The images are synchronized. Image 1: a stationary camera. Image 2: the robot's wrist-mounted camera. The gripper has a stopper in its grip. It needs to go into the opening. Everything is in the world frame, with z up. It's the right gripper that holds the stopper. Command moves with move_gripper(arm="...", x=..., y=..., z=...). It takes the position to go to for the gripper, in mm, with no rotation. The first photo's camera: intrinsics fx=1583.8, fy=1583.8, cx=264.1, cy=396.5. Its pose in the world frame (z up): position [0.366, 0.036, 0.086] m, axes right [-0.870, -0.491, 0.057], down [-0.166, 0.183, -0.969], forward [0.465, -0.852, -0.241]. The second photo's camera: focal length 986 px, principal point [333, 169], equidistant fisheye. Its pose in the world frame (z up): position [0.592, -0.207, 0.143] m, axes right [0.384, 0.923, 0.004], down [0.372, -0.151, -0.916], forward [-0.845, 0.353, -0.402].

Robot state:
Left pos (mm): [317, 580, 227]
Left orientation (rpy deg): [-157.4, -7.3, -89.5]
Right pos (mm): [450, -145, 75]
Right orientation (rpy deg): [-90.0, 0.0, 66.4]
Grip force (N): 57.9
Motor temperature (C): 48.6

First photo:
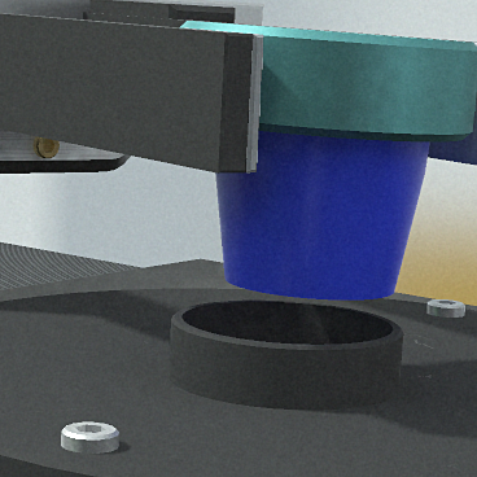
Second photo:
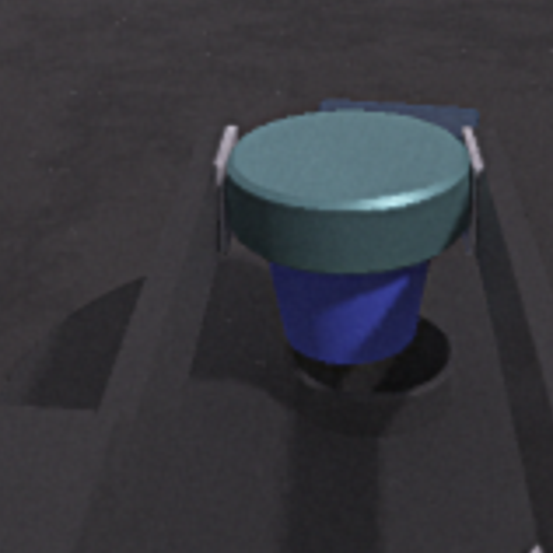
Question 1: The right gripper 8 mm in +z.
move_gripper(arm="right", x=450, y=-145, z=83)

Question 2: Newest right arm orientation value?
[-90.0, 0.0, 66.4]
